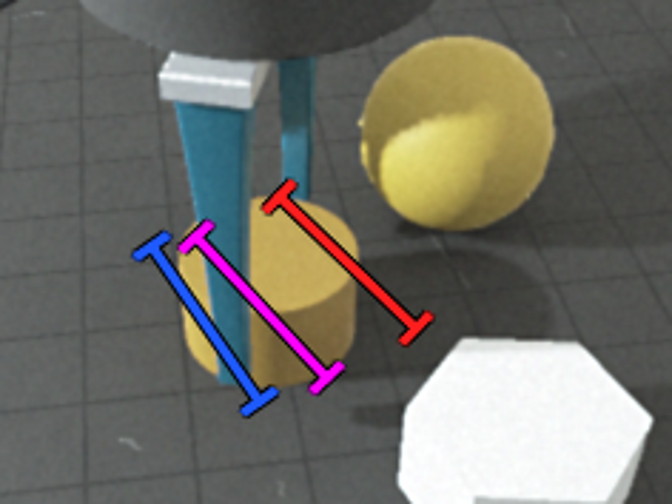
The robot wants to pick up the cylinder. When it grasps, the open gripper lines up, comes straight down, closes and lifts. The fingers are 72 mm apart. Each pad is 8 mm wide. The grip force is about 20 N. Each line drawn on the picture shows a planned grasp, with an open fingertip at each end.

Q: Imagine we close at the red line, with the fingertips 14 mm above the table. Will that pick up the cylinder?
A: No.
